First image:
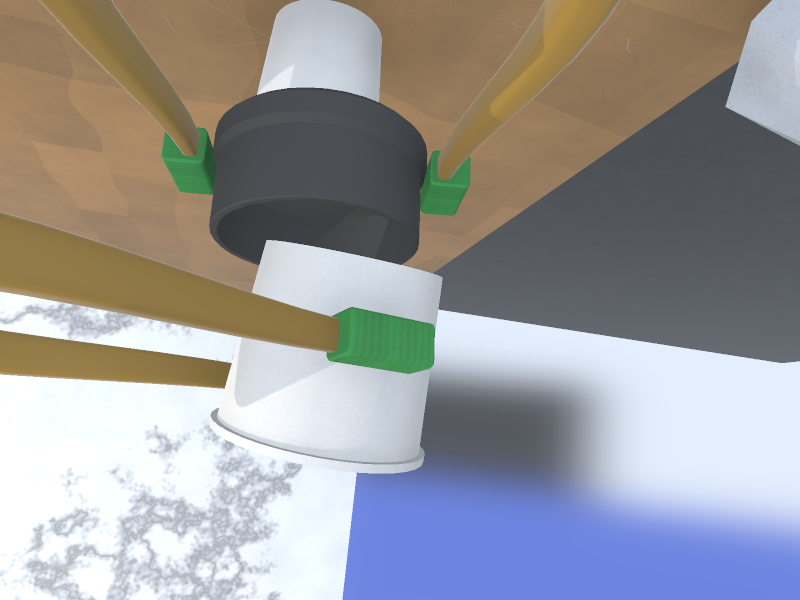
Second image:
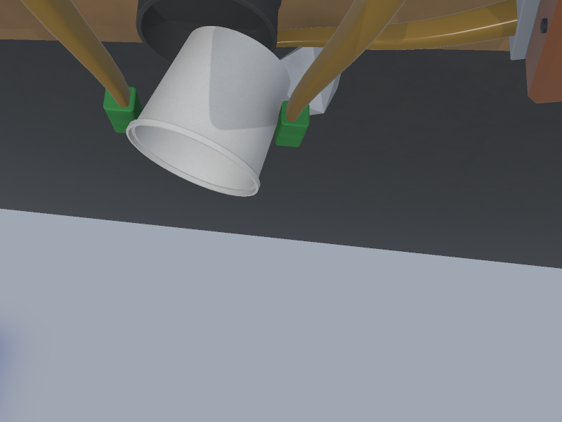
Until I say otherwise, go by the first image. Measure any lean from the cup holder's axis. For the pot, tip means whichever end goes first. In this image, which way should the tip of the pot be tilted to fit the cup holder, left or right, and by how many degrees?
Left, 8 degrees
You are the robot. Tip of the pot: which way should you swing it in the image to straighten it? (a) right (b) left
b
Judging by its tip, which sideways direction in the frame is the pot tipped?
Right
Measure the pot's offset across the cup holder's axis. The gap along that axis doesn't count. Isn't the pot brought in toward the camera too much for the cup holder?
Yes
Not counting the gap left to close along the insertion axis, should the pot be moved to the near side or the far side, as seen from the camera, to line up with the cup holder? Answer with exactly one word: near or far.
far
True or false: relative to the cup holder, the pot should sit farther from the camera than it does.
True
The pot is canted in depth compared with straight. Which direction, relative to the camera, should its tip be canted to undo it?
Away from the camera
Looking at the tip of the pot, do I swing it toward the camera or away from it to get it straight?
Away
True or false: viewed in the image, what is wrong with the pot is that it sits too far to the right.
True
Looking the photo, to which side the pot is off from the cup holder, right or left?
Right
